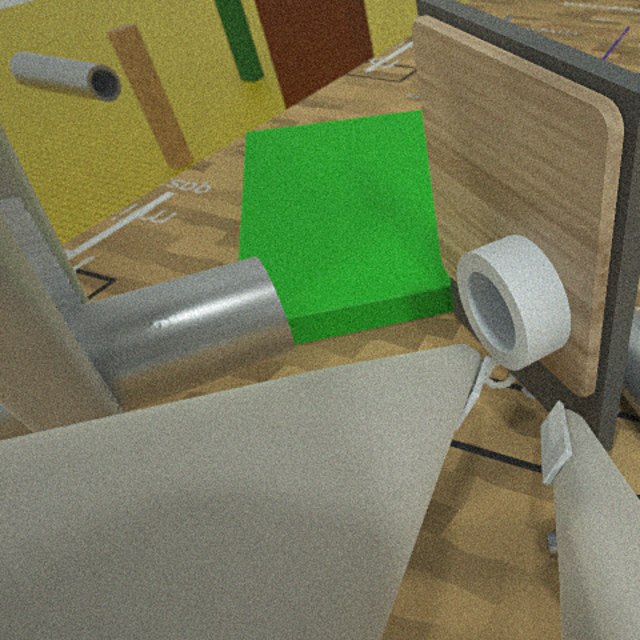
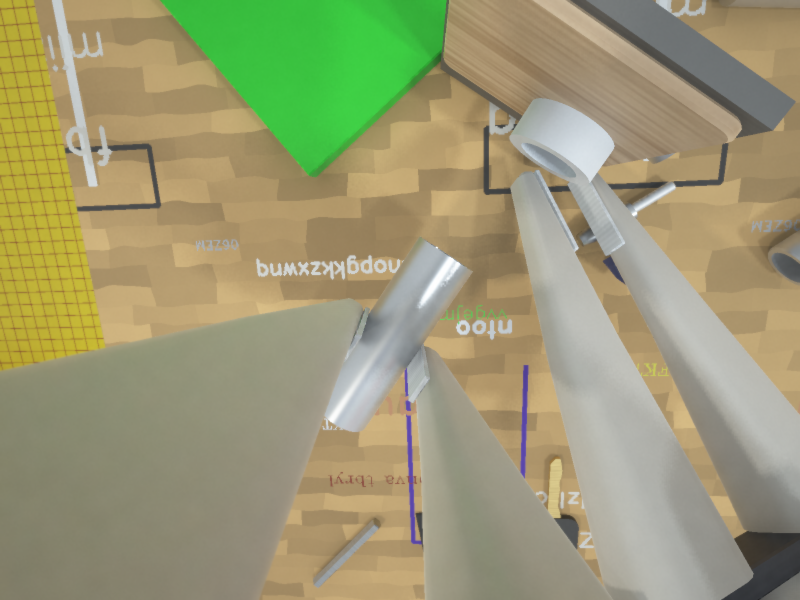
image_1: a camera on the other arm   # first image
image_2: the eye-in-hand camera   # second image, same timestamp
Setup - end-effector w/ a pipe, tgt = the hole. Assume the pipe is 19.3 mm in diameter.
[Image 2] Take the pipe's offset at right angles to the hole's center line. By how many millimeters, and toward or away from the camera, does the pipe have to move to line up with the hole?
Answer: 15.5 mm away from the camera.
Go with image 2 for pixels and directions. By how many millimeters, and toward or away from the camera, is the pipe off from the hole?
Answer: 15.5 mm toward the camera.
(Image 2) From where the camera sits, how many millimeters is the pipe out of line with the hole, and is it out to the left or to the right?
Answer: 10.3 mm, to the left
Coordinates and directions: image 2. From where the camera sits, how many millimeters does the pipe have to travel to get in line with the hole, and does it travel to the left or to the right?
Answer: 10.3 mm, to the right
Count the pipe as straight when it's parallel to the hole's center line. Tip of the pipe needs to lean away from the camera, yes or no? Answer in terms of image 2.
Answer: No
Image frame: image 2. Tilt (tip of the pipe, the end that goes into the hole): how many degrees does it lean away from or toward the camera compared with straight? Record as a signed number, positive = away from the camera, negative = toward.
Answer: 4°
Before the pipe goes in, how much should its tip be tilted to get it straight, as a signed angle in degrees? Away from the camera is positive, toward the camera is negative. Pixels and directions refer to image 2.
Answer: -4°
